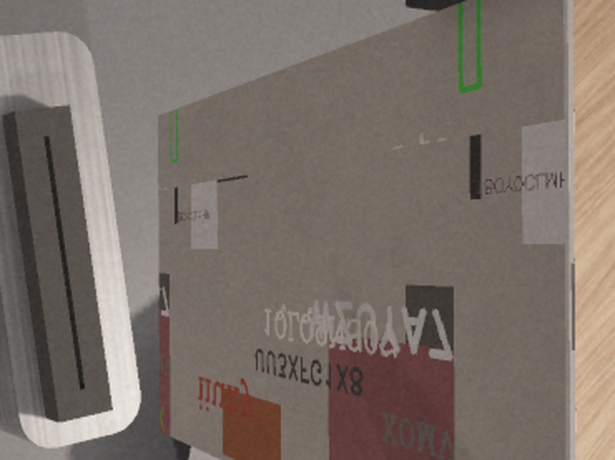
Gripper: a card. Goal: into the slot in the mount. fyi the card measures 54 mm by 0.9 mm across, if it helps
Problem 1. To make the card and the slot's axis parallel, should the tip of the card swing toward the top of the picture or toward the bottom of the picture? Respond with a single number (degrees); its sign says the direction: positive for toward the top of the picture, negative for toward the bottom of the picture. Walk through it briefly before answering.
Tip at (160, 273)
50 mm back along its center line: (325, 281)
If it were straight, that would be at (388, 275)
The difference has a component of 5.8 px toward the bottom of the picture
At about 8.29 px/mm, that's 5.8 / 8.29 = 0.7 mm
Its rear end leans asin(0.7 / 50) = 1° that way, so its tip points toward the top of the picture
So: -1
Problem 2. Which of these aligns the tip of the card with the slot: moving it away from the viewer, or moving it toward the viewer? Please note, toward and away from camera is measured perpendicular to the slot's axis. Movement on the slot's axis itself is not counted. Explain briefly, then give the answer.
Tip at (160, 273), slot at (64, 263)
Gap along the axis ≈ 40.1 mm
Pushed straight in, it lands at (55, 272)
Its miss has a component of 9.3 px toward the viewer
Scale that way ≈ 4.25 px/mm
Offset = 9.3 / 4.25 = 2.2 mm
So: Away
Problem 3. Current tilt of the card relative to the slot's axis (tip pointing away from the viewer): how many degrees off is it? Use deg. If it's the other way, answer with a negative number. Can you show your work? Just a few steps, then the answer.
Tip at (160, 273)
50 mm back along its center line: (325, 281)
If it were straight, that would be at (388, 275)
The difference has a component of 58.2 px toward the viewer
At about 6.55 px/mm, that's 58.2 / 6.55 = 8.9 mm
Its rear end leans asin(8.9 / 50) = 10° that way, so its tip points away from the viewer
So: +10
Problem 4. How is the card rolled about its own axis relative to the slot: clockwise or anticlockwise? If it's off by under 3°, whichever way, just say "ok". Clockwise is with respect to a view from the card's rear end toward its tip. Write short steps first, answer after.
Across its tip, its midline runs from (159, 124) to (161, 423)
Matched to the slot, that would run from (139, 125) to (182, 420)
So it's rolled about 8° clockwise
So: Clockwise
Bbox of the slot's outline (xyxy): [44, 140, 84, 384]
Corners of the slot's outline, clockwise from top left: (44, 141), (49, 140), (84, 383), (79, 384)
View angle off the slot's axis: 27°
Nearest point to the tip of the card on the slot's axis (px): (171, 261)
